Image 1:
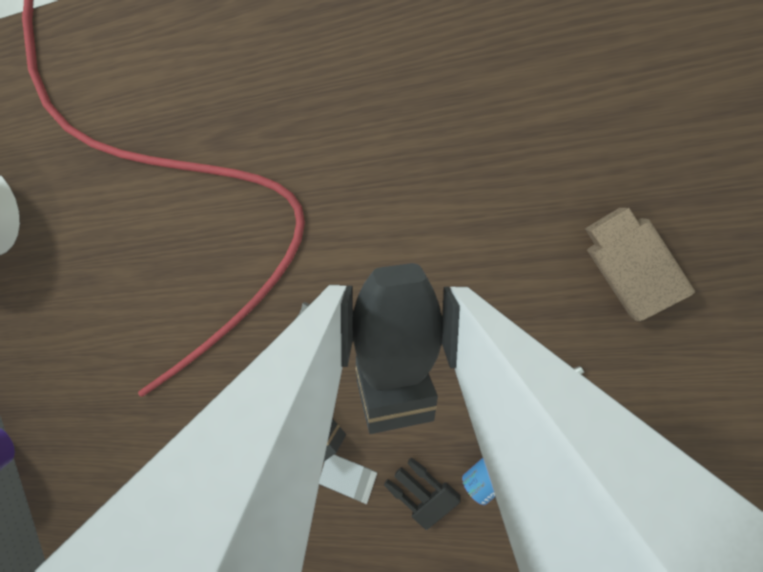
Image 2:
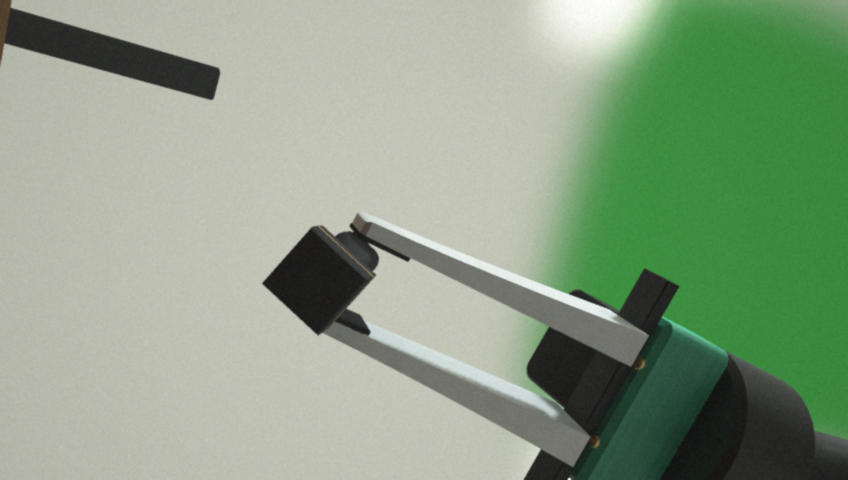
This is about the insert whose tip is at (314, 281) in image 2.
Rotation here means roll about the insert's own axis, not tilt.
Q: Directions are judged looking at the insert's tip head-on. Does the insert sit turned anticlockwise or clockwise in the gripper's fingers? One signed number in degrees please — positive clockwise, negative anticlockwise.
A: 14

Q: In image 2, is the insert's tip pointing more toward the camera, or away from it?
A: Toward

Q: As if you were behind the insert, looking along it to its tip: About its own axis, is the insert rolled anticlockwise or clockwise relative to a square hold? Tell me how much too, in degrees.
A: Anticlockwise, 14 degrees

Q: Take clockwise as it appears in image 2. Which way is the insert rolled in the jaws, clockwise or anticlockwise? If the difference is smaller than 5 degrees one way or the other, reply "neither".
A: Clockwise
